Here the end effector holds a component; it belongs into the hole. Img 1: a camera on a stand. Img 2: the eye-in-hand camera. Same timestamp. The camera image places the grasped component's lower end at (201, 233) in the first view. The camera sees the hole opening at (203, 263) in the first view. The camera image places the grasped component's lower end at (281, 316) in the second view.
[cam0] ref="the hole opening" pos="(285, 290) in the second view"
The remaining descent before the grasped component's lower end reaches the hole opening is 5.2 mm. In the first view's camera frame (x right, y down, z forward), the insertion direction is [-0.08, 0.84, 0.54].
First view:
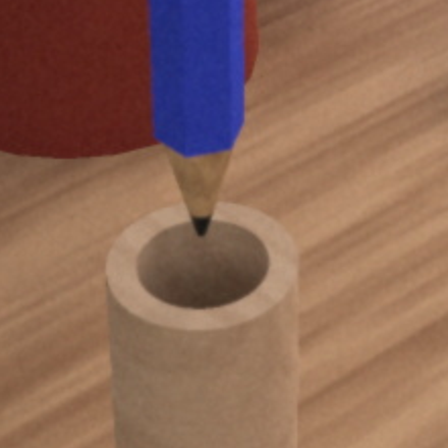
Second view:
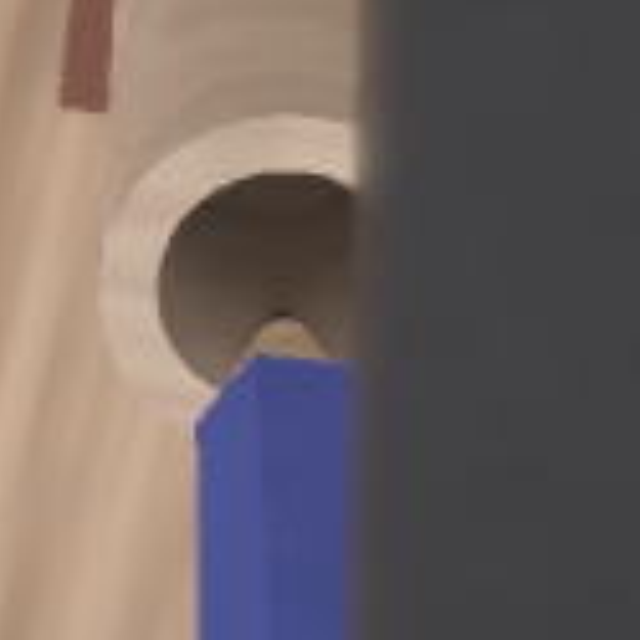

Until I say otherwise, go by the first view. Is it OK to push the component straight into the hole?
Yes. It's lined up and straight, so guide it straight in.

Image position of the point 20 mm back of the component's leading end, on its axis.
(198, 97)

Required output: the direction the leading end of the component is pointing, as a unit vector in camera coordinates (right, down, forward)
[-0.08, 0.84, 0.54]

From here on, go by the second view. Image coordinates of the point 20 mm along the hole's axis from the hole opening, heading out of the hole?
(298, 438)

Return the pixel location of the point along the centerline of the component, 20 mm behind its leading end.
(293, 471)

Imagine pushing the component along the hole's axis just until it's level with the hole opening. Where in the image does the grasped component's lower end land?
(278, 281)

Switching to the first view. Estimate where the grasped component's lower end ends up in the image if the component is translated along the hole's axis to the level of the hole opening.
(202, 267)
